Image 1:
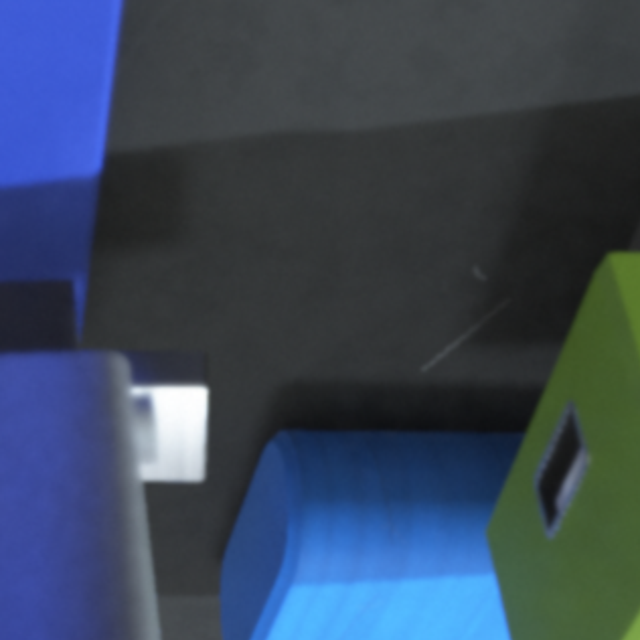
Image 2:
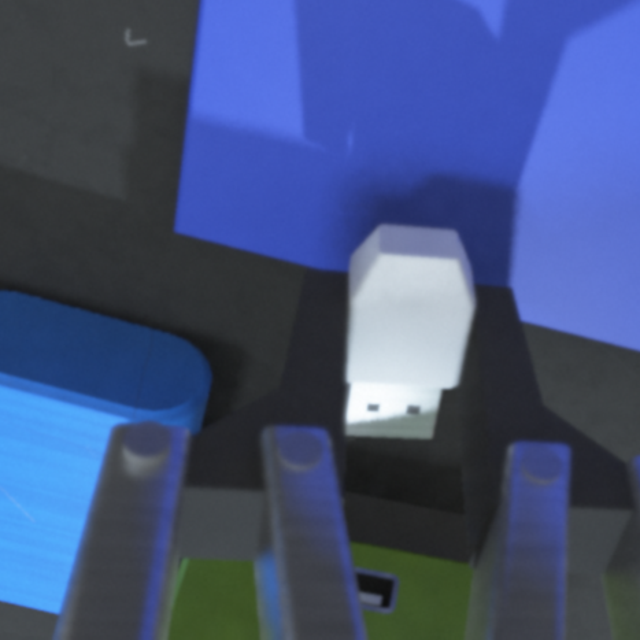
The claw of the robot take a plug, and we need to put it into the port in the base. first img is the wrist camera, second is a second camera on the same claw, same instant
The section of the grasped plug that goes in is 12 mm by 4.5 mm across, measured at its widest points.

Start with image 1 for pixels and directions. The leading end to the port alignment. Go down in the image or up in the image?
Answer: Down

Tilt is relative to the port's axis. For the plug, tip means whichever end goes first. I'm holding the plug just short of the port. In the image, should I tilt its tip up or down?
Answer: Up

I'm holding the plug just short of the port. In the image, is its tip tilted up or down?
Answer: Down

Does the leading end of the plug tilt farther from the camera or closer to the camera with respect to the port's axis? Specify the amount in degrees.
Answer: Closer, 4.9°

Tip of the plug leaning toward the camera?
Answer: Yes

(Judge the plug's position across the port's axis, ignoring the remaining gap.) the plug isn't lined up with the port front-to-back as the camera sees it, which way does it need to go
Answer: forward, toward the camera

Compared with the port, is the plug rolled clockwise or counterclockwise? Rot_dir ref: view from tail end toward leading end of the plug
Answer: Counterclockwise
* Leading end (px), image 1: (205, 417)
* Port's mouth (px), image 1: (560, 471)
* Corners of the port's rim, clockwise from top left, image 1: (571, 406), (586, 458), (549, 533), (536, 483)
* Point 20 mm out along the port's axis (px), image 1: (329, 481)
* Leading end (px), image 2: (387, 425)
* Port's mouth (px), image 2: (350, 586)
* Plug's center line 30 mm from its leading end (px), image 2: (417, 254)
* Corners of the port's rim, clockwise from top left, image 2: (312, 563), (394, 579), (389, 609), (305, 593)
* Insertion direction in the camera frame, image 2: [-0.23, 0.73, 0.64]
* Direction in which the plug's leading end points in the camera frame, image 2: [-0.18, 0.79, 0.58]
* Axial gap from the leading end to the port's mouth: 3.0 cm
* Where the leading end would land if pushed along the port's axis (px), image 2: (358, 545)
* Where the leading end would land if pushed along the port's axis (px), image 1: (541, 403)

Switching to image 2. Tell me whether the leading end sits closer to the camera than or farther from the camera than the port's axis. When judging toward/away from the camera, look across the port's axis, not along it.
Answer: Farther

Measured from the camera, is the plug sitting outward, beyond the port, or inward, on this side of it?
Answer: Outward
